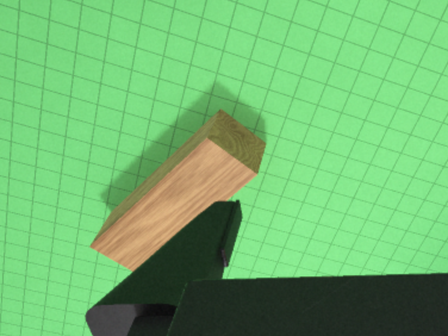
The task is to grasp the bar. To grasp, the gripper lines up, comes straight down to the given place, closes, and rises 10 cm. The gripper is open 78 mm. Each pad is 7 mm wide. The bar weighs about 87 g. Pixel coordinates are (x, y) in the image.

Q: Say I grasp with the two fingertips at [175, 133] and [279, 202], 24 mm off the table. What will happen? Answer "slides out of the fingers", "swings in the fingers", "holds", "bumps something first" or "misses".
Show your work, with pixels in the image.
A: Way in: clear.
The fingers overlap it by 8 mm from their tips.
Width at the pads: 37 mm
Once gripped, the pads press on it about 5° from head-on.
Weight: about 87 g
Center of mass: [178, 194], 46 mm horizontally from the middle of where it's gripped
The pads can hold that.
Answer: holds
